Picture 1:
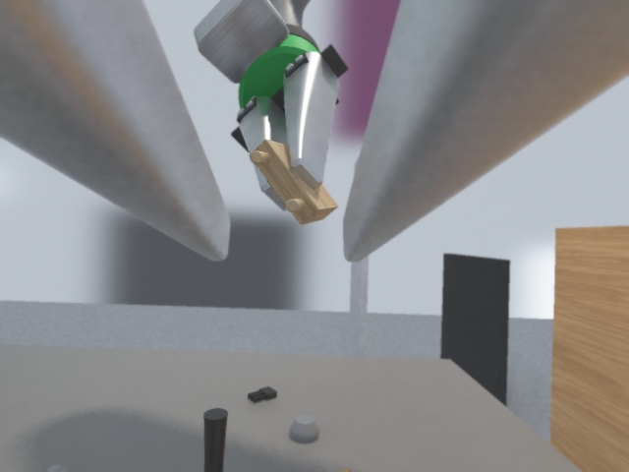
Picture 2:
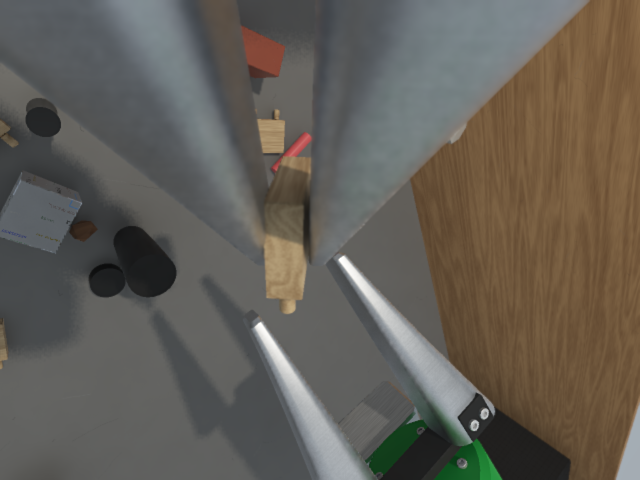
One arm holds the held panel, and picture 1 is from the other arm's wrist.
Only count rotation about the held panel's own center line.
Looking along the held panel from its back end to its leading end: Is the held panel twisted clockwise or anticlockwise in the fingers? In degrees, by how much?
4° clockwise
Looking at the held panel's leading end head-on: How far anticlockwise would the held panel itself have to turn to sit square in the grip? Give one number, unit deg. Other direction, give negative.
-4
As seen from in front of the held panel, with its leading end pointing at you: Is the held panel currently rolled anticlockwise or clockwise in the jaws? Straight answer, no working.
anticlockwise
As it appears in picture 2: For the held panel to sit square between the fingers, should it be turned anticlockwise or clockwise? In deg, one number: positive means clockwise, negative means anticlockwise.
-4
